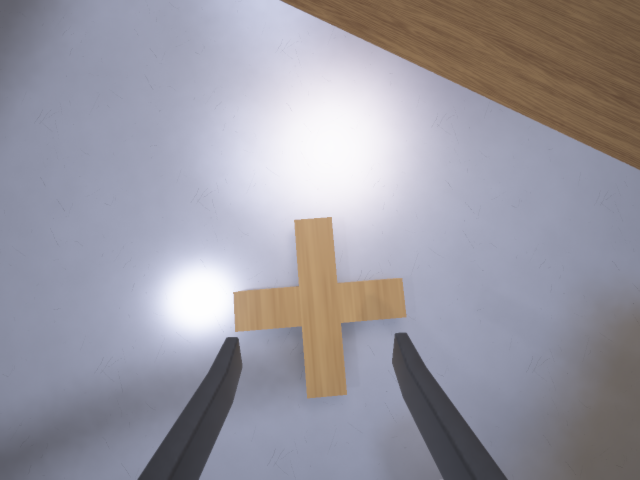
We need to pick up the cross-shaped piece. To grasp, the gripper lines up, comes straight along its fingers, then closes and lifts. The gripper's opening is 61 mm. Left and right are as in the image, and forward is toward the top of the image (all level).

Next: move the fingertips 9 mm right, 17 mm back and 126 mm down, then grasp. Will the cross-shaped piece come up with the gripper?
Yes.

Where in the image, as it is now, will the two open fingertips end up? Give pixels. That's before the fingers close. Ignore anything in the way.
(289, 336) and (366, 334)

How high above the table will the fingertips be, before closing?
11 mm
